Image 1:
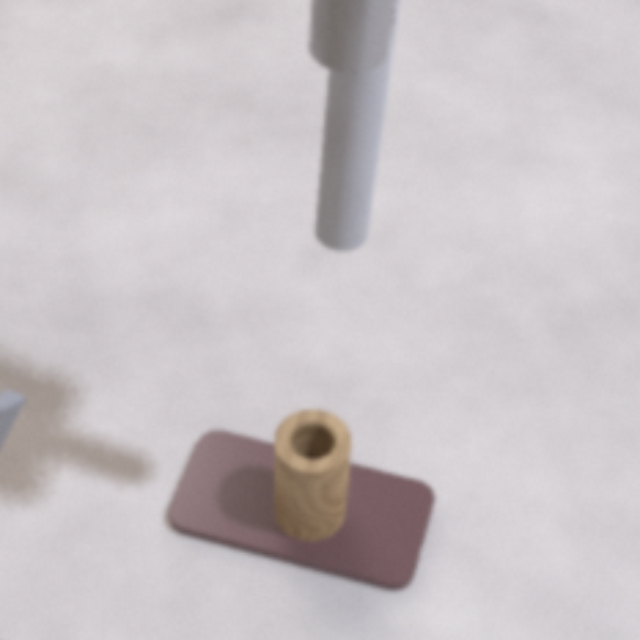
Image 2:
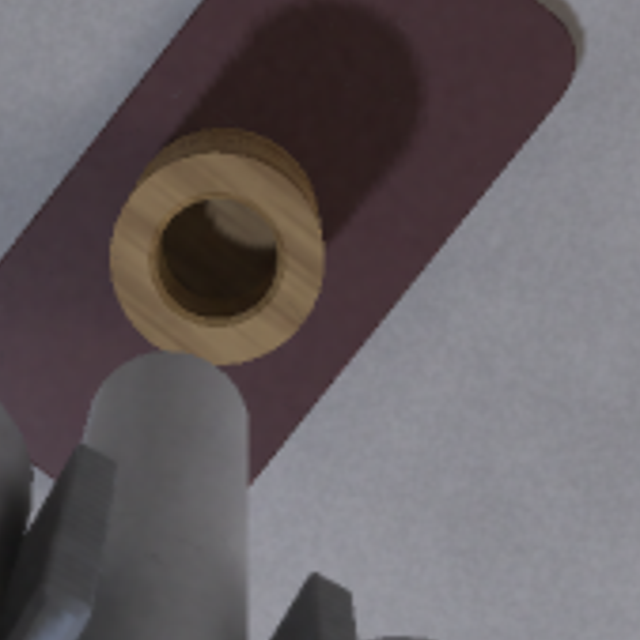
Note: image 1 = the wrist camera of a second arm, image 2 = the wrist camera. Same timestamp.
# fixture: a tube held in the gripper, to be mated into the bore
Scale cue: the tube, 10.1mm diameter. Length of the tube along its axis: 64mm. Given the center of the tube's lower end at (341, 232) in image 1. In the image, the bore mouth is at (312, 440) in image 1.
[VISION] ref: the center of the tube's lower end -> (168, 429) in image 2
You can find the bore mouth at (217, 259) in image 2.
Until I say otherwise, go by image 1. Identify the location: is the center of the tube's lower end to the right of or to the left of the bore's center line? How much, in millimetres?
4 mm right

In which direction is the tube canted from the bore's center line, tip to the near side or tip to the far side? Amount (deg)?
1° to the near side
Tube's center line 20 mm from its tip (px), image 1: (351, 144)
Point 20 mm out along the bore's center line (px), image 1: (315, 387)
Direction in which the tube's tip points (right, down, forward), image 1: [-0.05, 0.57, 0.82]
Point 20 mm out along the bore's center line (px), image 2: (212, 288)
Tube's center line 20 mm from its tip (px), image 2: (158, 506)
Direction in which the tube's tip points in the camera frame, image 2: [0.02, -0.18, 0.98]
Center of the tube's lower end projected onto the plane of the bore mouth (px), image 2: (196, 295)
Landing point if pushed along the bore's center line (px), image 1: (327, 442)
